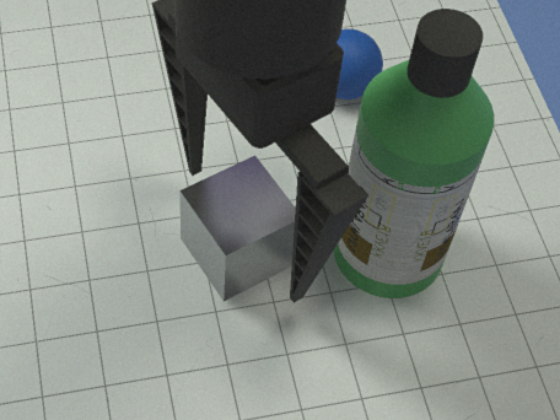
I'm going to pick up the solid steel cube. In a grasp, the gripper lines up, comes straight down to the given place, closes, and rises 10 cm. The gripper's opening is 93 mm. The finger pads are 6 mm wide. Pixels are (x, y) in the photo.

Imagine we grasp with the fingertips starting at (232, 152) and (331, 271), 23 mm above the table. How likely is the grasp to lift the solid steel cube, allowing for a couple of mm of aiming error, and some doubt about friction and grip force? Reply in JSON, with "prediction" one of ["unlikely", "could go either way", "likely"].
{"prediction": "could go either way"}
